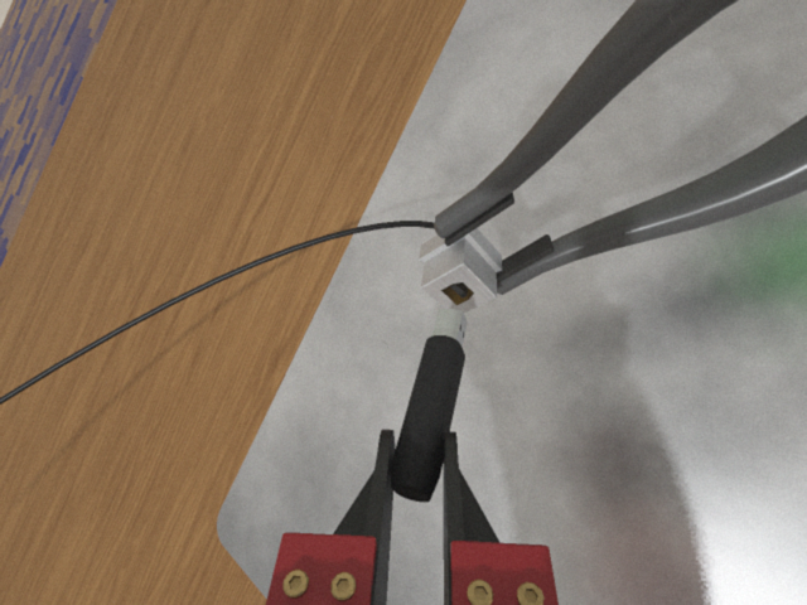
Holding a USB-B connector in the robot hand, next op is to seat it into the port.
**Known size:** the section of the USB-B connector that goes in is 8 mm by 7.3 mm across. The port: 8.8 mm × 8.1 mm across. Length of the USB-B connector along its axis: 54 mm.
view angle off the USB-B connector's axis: 53 degrees
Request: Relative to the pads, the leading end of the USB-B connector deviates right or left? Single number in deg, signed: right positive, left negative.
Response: 12
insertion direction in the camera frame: [0.13, -0.71, 0.69]
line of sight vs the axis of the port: 44 degrees
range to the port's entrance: 14.9 cm
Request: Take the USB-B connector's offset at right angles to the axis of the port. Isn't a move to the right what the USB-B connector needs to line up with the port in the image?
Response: Yes
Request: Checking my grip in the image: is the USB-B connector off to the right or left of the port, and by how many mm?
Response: Left, 1 mm
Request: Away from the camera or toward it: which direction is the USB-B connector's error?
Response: Toward the camera.
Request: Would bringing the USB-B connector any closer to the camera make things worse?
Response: Yes
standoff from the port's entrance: 13 mm
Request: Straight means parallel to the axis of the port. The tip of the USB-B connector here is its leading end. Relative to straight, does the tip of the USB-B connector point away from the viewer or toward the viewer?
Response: toward
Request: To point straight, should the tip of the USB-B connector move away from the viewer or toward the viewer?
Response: away
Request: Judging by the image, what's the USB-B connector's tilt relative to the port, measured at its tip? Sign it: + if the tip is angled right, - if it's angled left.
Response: 8°
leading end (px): (453, 316)
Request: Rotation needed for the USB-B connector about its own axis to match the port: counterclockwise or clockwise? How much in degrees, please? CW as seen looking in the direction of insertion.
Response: 24 degrees counterclockwise
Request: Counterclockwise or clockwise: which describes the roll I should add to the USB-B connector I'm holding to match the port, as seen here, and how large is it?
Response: Counterclockwise, 24°.
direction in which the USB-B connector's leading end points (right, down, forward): [0.26, -0.77, 0.58]
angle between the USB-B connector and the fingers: 15 degrees
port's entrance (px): (458, 292)
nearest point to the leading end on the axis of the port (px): (457, 320)
